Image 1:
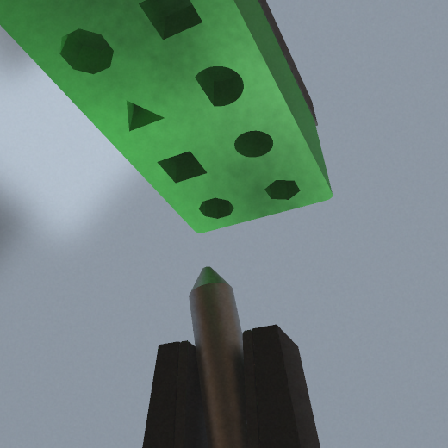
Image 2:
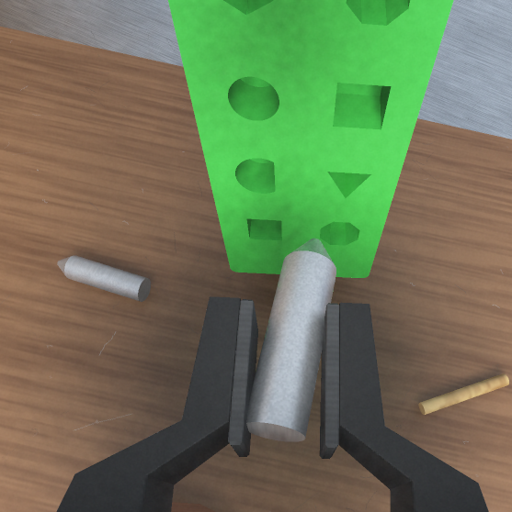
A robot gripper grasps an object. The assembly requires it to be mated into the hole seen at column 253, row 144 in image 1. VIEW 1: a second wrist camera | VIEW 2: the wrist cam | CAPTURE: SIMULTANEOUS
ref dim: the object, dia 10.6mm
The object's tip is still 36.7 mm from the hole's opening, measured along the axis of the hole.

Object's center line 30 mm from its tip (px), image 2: (285, 378)
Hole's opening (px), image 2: (253, 99)
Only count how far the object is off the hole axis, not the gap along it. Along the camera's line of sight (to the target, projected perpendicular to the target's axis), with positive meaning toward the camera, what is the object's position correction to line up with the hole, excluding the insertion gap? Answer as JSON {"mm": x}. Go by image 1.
{"mm": 5.2}
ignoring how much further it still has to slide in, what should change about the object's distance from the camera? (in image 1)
make it closer
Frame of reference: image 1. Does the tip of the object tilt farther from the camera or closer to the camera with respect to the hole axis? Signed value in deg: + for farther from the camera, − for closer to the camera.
0
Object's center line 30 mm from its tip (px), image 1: (230, 409)
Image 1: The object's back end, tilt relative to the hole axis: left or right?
Right
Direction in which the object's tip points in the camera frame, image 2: [0.16, -0.89, 0.42]
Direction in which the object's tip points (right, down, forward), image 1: [-0.14, -0.66, 0.74]
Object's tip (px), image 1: (206, 269)
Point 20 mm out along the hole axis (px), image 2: (247, 169)
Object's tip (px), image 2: (315, 242)
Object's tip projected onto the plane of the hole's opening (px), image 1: (208, 157)
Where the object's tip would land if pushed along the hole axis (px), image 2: (319, 107)
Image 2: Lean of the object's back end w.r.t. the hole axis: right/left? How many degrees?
Left, 9°
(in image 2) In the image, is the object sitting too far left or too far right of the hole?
Right
